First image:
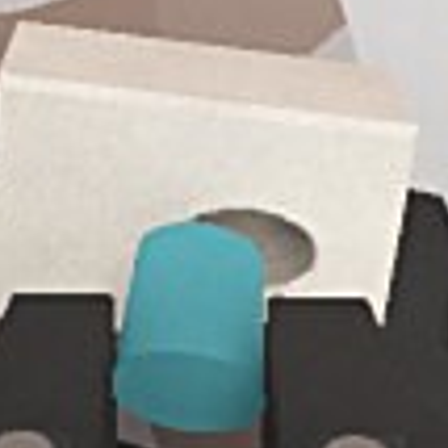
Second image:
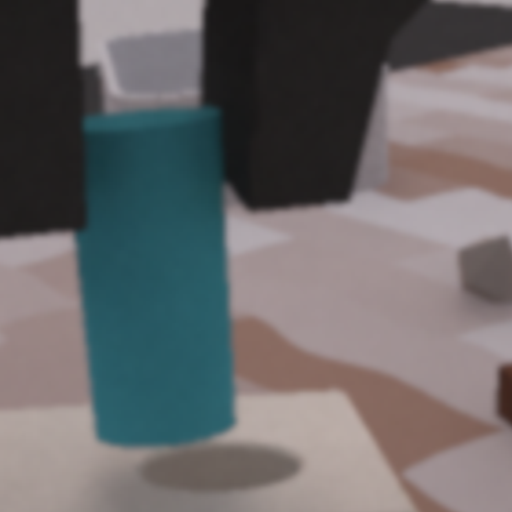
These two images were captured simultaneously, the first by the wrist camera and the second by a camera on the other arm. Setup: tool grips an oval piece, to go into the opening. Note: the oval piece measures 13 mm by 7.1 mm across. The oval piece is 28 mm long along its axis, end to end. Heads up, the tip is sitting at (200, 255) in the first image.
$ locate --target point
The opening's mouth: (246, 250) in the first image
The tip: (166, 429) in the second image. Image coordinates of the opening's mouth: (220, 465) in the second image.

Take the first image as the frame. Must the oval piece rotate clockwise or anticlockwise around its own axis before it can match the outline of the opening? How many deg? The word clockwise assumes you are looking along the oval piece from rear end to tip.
anticlockwise, 1 degree

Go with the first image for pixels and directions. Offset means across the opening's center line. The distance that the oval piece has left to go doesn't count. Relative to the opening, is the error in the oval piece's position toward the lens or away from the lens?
Toward the lens

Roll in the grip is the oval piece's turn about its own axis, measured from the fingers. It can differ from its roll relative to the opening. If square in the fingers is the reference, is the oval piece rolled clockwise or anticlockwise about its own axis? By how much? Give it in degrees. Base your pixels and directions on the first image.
clockwise, 8 degrees

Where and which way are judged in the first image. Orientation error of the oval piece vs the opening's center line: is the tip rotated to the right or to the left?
right

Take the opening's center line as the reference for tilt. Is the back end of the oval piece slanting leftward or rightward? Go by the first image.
It slants leftward.

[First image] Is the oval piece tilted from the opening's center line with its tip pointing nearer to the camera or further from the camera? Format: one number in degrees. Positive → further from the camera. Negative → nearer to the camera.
+1
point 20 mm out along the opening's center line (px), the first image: (258, 339)
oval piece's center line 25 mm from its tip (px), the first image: (189, 372)
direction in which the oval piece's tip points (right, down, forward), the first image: [0.06, -0.25, 0.97]
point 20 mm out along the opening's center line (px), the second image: (222, 259)
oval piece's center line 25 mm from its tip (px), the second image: (144, 159)
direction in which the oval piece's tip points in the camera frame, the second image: [0.08, 0.91, 0.41]
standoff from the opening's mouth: 3.8 mm
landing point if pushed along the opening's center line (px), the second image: (166, 466)
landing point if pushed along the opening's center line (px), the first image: (200, 240)
